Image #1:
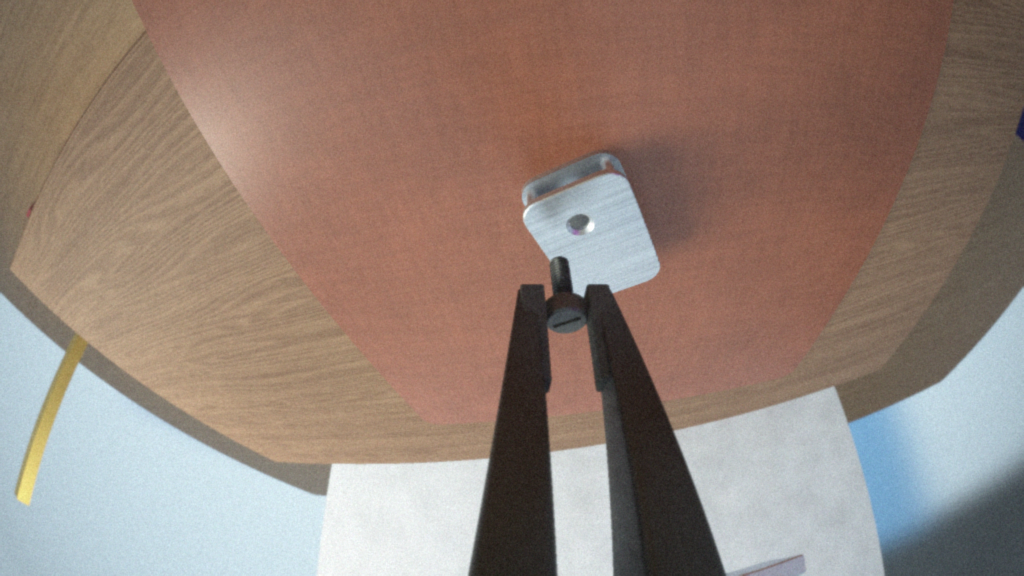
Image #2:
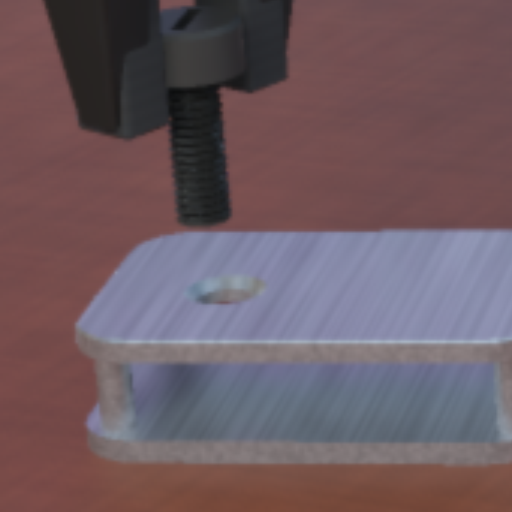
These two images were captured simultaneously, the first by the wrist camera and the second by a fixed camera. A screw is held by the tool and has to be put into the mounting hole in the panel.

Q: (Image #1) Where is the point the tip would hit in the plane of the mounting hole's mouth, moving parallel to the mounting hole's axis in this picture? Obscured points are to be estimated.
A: (555, 237)
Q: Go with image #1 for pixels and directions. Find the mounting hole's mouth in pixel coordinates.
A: (580, 224)
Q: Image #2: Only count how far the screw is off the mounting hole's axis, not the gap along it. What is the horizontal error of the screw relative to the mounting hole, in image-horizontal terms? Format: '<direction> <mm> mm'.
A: left 2.0 mm
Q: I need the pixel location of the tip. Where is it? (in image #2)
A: (204, 218)
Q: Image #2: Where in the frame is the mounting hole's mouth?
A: (225, 289)
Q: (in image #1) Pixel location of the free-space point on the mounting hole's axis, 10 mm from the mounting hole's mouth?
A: (583, 241)
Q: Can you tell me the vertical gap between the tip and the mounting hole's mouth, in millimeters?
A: 15.0
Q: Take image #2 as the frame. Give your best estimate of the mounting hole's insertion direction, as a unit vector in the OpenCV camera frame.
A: [0.05, 0.95, 0.32]
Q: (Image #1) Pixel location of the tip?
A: (559, 262)
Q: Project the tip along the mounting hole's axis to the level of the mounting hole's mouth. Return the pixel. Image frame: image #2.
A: (213, 319)
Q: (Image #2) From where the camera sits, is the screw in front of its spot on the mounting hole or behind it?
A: in front
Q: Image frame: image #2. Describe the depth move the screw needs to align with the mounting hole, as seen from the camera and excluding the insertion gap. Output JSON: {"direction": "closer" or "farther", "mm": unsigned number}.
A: {"direction": "farther", "mm": 11.7}
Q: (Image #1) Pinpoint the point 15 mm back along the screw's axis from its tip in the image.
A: (563, 291)
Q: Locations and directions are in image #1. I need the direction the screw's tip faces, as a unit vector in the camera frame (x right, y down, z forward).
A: [0.00, -0.76, 0.65]
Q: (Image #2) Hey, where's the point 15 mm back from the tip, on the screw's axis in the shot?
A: (194, 116)
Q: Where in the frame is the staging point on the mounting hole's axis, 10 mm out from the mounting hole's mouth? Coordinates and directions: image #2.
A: (219, 224)
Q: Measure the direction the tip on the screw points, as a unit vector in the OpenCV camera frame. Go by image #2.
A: [0.05, 0.95, 0.32]
